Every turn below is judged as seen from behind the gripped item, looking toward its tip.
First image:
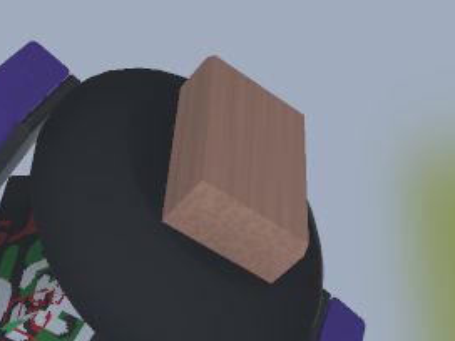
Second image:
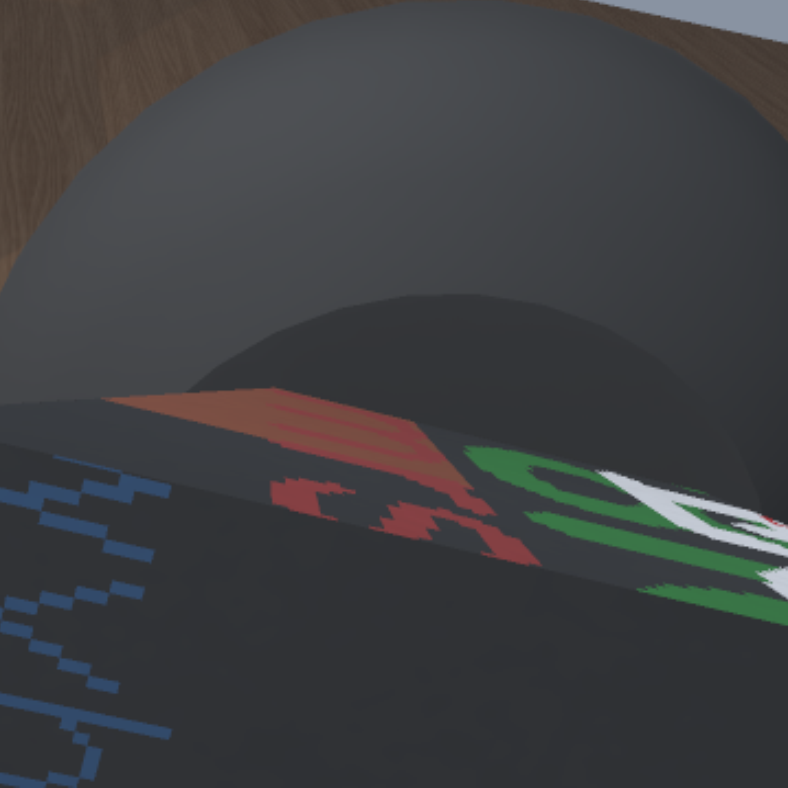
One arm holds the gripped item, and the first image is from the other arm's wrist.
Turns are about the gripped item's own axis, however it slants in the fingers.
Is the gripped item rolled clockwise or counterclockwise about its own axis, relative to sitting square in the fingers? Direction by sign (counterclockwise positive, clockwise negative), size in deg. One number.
-16
